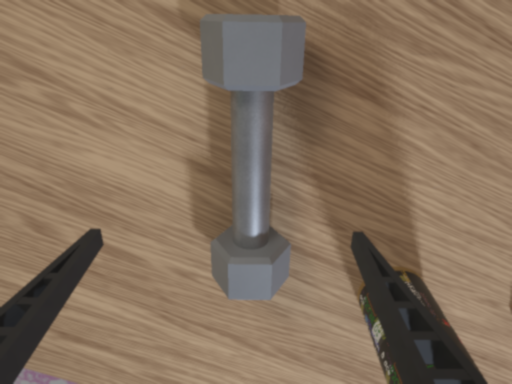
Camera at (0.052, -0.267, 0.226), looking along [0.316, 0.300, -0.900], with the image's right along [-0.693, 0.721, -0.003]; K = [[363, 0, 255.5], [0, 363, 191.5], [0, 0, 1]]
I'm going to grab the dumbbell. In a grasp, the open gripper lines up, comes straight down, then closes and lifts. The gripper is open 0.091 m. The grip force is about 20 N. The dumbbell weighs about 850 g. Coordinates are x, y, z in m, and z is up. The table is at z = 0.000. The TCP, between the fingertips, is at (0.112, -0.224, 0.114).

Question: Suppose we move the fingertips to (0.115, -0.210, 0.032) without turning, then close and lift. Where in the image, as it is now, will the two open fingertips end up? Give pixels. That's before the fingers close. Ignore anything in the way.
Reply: (173, 176) and (329, 178)

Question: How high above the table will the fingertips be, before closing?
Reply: 0.032 m

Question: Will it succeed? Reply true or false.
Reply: false

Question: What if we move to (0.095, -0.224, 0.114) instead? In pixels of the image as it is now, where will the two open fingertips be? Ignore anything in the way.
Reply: (130, 208) and (390, 211)

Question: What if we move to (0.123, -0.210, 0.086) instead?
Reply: (140, 235) and (339, 238)
